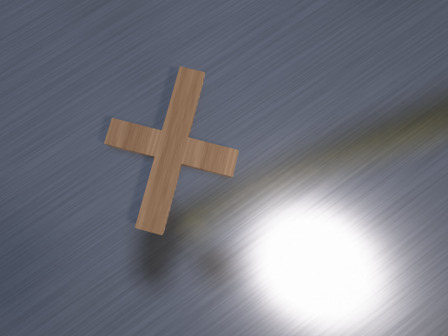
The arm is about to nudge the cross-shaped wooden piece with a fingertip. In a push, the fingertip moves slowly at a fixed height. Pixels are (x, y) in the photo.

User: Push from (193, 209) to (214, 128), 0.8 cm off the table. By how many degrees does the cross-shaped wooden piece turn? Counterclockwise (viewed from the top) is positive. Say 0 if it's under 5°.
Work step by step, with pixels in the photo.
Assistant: In the photo, it goes mostly up.
The center of mass is at (171, 148).
The push's line passes right of the center of mass.
Pushing up, right of the center of mass, turns it counterclockwise.
Answer: 41
